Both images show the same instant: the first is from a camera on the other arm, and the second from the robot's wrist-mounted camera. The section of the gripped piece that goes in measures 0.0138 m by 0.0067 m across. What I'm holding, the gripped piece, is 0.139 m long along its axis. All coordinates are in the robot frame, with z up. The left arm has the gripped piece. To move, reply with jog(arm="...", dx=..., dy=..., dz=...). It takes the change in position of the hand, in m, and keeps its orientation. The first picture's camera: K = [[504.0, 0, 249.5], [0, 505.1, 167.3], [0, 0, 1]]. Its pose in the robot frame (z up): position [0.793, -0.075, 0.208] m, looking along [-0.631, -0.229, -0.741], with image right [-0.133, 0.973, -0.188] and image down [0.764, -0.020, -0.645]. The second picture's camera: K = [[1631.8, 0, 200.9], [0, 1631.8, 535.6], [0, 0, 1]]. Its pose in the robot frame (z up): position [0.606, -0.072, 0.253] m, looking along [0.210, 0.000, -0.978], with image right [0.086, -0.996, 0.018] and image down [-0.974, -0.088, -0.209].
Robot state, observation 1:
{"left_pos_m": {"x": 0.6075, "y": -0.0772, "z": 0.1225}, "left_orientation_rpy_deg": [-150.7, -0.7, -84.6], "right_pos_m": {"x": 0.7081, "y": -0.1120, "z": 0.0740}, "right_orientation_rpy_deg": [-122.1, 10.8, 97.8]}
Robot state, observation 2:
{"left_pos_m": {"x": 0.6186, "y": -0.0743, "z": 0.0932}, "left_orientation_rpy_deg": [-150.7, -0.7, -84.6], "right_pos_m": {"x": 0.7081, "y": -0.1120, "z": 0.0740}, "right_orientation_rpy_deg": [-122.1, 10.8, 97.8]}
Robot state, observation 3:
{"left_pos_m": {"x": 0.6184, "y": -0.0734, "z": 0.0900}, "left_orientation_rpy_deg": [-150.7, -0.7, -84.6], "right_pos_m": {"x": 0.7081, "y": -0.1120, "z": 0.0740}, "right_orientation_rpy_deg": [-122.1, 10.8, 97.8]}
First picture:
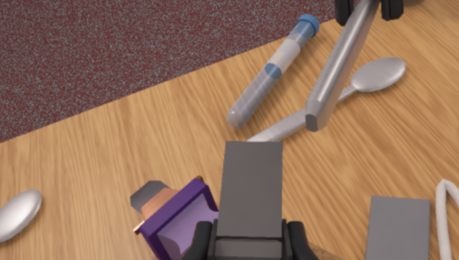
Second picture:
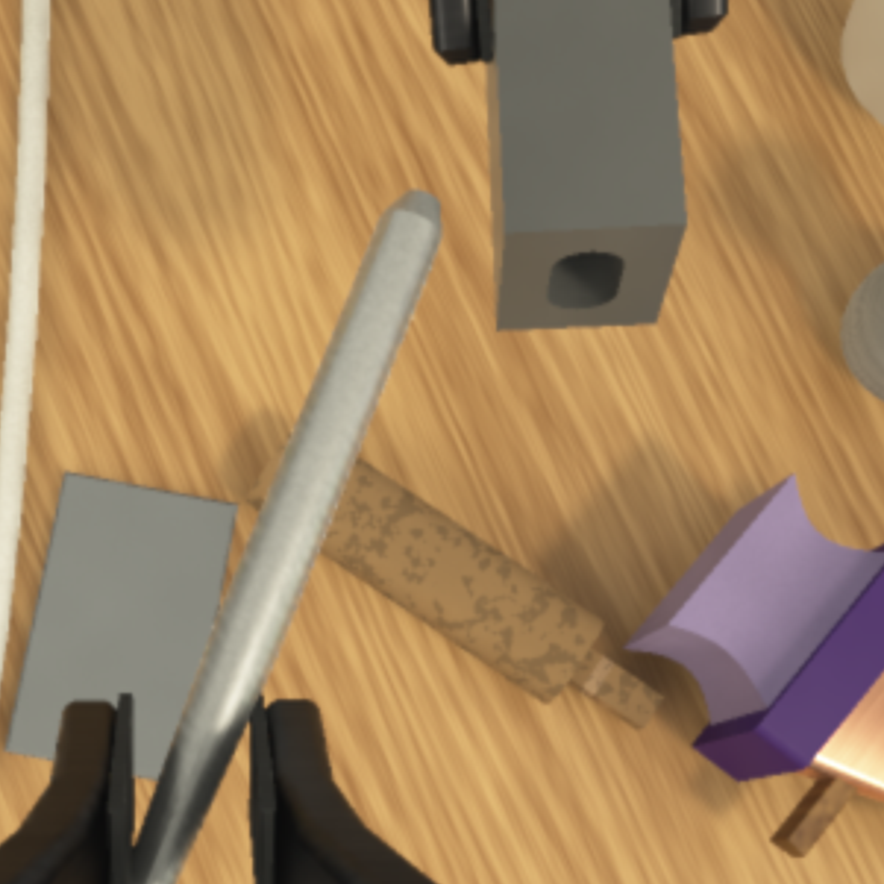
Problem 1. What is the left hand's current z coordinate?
0.0900 m

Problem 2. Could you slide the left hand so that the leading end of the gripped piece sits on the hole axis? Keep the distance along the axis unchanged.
jog(arm="left", dx=0.0001, dy=-0.0219, dz=-0.0184)

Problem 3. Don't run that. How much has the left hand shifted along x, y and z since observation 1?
{"x": 0.0109, "y": 0.0038, "z": -0.0325}
